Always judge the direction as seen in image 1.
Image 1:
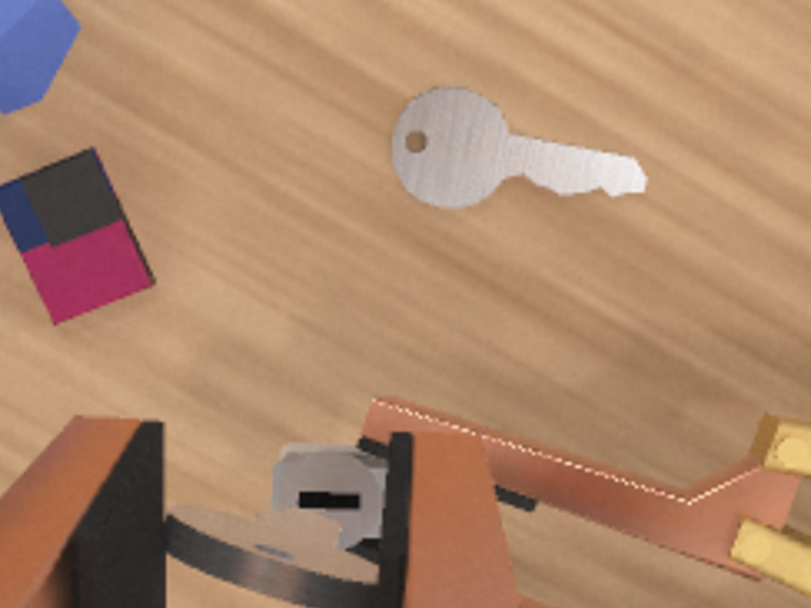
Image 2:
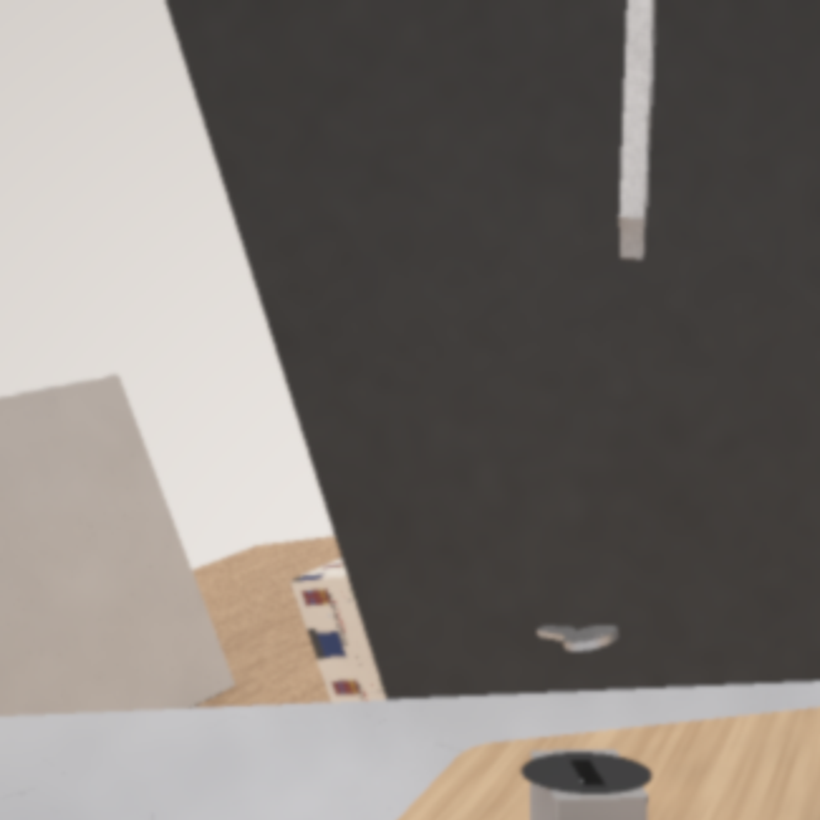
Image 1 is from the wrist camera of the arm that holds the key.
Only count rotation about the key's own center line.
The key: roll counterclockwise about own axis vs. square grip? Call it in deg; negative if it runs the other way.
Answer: -16
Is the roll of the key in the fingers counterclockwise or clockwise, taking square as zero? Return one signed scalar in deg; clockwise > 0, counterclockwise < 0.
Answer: +16
